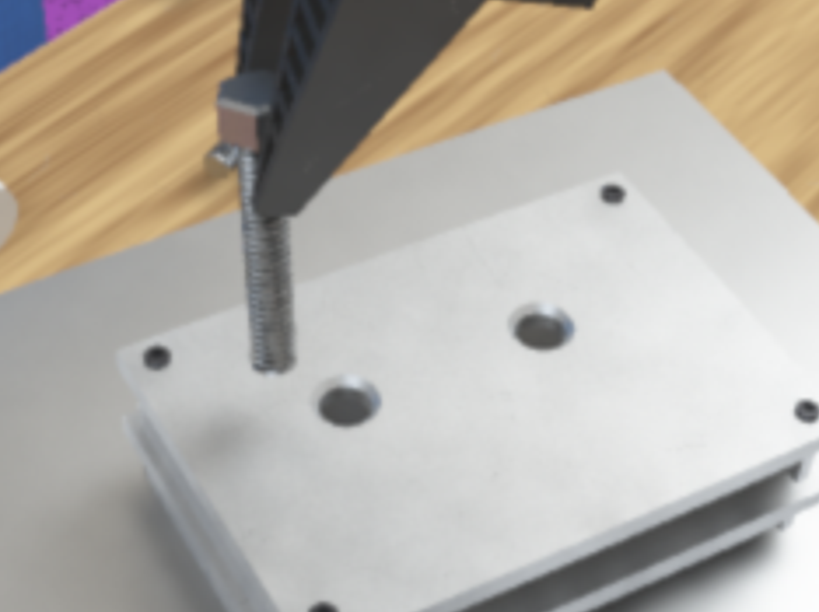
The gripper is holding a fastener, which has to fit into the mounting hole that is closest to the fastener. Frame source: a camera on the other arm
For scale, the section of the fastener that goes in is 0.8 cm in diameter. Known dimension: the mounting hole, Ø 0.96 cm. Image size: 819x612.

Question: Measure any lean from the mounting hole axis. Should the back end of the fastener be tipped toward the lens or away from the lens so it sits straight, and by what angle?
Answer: Toward the lens, 10°
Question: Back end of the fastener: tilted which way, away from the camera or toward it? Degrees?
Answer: Away from the camera, 10°
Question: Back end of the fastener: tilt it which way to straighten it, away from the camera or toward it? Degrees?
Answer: Toward the camera, 10°
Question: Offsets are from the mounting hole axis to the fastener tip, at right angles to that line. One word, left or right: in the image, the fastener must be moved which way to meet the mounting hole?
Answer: right
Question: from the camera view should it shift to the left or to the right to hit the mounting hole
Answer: to the right
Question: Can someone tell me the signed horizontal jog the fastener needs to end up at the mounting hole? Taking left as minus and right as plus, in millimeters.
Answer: +12.4 mm
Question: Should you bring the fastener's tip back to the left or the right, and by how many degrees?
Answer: The left, 3°
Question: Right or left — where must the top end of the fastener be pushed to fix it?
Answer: It must be pushed to the right.
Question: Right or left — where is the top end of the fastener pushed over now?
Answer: It is pushed over to the left.
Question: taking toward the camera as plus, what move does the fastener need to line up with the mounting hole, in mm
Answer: -2.1 mm
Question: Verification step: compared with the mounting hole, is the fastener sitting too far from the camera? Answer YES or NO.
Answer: NO
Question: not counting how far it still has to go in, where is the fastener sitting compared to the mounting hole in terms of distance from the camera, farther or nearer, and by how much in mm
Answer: nearer, 2.1 mm
